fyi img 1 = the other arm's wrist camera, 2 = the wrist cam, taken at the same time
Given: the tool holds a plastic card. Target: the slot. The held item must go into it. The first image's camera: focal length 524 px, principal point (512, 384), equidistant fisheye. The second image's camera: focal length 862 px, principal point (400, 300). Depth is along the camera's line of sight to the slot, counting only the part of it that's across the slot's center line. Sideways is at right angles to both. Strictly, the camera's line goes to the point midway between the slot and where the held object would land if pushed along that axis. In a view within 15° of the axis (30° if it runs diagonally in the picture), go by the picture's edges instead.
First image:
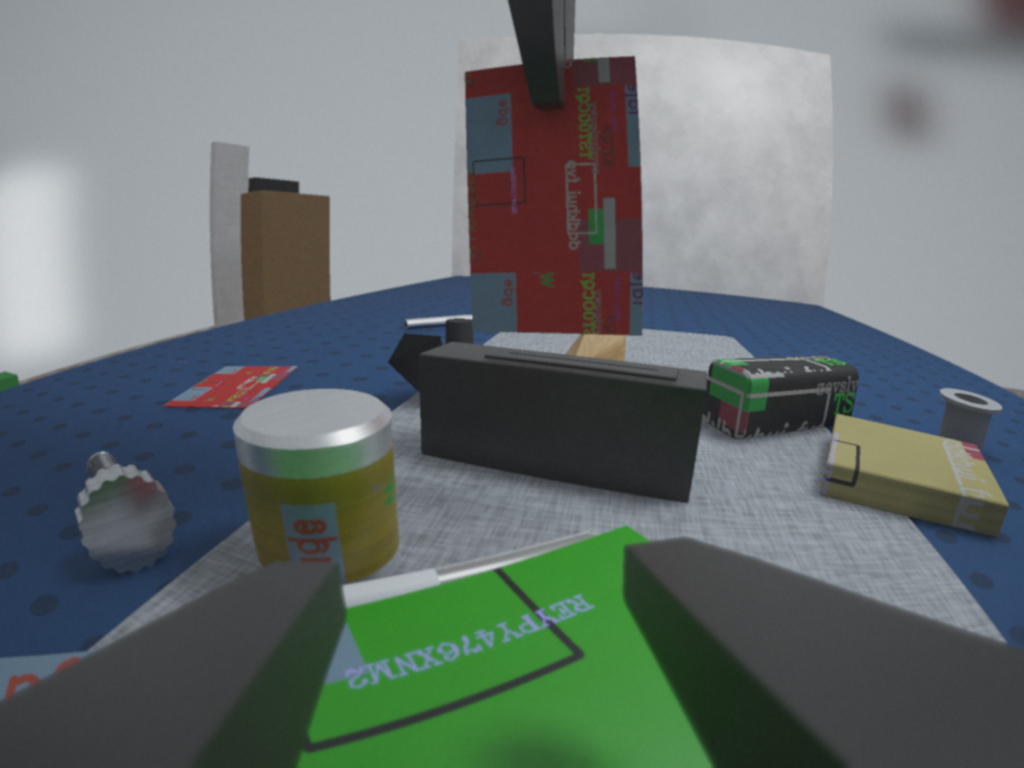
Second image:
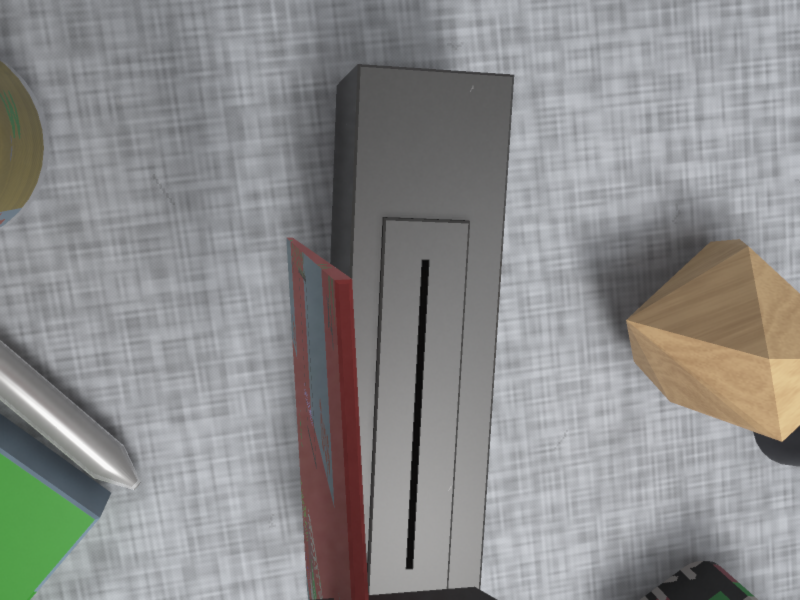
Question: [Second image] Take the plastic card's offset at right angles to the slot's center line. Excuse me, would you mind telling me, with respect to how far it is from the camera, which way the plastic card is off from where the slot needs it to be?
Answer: Too near the camera
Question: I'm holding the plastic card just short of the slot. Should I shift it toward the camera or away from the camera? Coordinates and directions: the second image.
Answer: I should shift it away from the camera.
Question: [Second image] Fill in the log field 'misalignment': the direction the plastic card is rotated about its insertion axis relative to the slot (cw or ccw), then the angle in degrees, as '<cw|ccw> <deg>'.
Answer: ccw 5
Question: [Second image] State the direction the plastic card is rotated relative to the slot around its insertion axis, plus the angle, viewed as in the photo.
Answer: counterclockwise, 5°
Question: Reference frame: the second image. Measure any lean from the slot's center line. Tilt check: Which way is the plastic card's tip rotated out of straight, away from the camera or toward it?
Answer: The tip is rotated 3° away from the camera.
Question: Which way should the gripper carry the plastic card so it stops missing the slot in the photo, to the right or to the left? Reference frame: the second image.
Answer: It should carry it to the right.
